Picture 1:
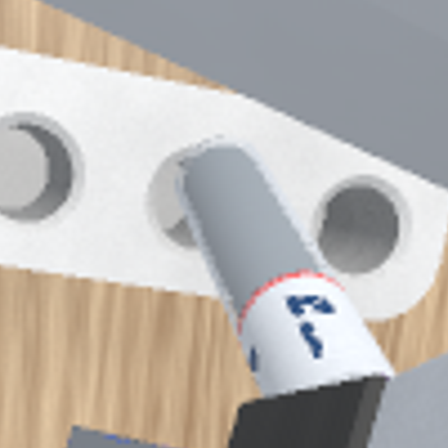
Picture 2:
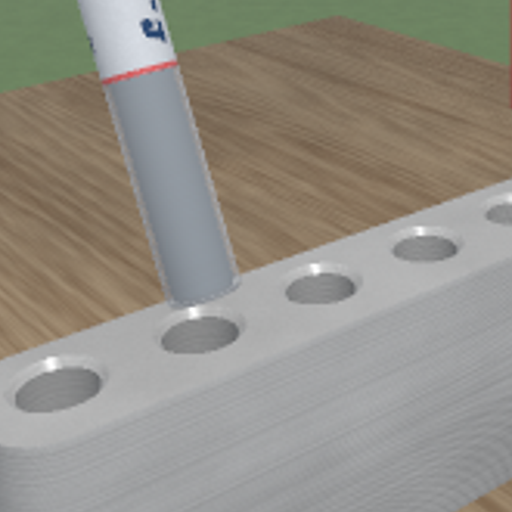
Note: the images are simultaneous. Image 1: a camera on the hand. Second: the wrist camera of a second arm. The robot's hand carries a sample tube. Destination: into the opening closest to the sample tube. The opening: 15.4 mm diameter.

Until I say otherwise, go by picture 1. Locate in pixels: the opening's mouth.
(201, 203)

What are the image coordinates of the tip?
(219, 179)

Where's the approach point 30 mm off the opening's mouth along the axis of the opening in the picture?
(250, 214)

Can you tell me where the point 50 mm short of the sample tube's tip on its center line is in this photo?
(304, 341)

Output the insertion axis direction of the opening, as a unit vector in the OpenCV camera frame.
[-0.21, -0.29, 0.93]

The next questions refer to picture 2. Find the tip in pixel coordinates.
(205, 296)

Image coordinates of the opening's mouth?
(199, 328)

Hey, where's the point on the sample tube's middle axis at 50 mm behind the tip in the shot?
(134, 55)

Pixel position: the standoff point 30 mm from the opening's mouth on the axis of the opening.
(187, 194)

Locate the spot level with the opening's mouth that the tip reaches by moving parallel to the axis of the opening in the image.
(209, 337)

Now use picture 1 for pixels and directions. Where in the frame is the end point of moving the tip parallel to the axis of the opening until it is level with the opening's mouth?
(205, 177)

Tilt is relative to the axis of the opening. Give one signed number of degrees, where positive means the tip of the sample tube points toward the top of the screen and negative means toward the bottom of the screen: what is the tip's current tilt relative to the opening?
21

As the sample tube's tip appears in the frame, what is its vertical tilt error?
Tip tilted up

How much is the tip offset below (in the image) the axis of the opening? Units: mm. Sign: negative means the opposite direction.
-4.3

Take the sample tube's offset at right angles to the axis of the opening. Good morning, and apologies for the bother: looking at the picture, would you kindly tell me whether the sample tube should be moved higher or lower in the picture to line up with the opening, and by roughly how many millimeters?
Lower, by 4.3 mm

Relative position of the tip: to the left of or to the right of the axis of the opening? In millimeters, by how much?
right, 0.8 mm

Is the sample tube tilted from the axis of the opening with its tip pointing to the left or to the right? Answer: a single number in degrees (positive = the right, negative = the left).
+1

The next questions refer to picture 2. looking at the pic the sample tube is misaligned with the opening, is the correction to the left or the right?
to the left

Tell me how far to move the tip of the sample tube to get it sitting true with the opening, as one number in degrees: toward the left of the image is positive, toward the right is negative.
11°

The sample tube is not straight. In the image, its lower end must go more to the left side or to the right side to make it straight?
left
